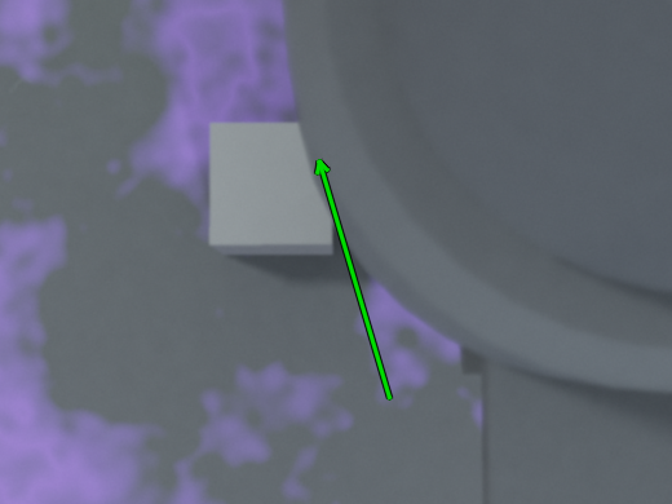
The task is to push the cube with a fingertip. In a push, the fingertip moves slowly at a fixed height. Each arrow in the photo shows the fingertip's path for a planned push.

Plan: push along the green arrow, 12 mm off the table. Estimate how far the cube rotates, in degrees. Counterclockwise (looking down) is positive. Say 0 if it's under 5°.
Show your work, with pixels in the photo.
The push goes from [389, 397] to [319, 161].
In the photo, it goes mostly up.
The center of mass is at [274, 191].
The push's line passes right of the center of mass.
Pushing up, right of the center of mass, turns it counterclockwise.
Answer: 60
